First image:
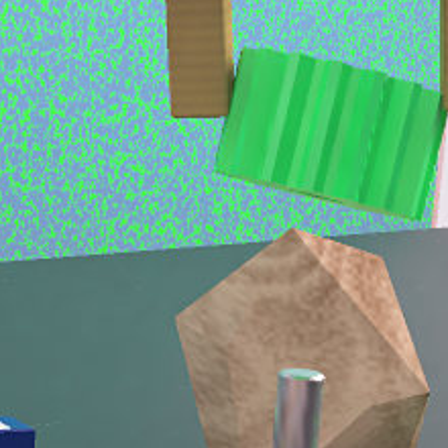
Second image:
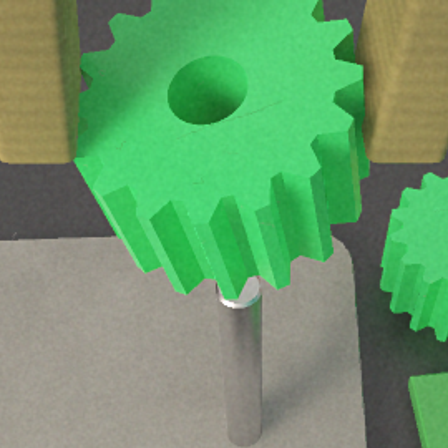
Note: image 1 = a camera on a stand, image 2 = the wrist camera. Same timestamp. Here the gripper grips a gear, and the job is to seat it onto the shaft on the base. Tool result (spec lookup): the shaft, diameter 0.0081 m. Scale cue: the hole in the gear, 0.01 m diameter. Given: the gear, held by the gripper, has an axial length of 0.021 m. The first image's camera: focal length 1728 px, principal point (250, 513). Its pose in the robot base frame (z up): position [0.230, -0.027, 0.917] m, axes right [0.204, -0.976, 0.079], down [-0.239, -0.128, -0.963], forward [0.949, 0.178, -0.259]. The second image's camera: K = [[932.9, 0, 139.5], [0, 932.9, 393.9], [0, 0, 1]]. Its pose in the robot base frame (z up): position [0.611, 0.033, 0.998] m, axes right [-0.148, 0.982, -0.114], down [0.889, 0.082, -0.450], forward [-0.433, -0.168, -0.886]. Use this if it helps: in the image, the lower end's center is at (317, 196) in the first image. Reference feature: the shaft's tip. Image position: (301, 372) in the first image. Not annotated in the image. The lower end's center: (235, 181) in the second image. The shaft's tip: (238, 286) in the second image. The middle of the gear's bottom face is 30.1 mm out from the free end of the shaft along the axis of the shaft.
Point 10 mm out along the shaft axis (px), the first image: (306, 315)
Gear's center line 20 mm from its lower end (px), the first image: (345, 79)
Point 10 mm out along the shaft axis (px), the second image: (237, 252)
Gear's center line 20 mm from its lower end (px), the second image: (208, 93)
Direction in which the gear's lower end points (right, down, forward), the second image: [0.26, 0.33, 0.91]
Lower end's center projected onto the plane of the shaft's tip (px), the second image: (239, 297)
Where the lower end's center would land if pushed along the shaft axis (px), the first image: (301, 370)

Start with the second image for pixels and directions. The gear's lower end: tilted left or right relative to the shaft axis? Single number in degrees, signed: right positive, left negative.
8

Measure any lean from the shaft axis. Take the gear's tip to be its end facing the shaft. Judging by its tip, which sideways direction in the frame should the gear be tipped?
Left

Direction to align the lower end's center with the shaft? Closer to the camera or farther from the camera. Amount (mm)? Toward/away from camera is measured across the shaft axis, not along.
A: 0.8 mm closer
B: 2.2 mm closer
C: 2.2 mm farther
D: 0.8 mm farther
C

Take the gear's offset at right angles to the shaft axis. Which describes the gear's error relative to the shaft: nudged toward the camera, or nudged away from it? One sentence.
It's nudged toward the camera.

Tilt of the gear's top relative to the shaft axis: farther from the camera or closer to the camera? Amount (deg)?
Closer, 7°

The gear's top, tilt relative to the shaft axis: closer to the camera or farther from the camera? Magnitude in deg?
Closer, 7°

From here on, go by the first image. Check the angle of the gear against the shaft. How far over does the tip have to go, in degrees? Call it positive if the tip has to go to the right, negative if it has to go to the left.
+9°

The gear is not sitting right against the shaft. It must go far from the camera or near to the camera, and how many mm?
Near to the camera, by 2.2 mm.
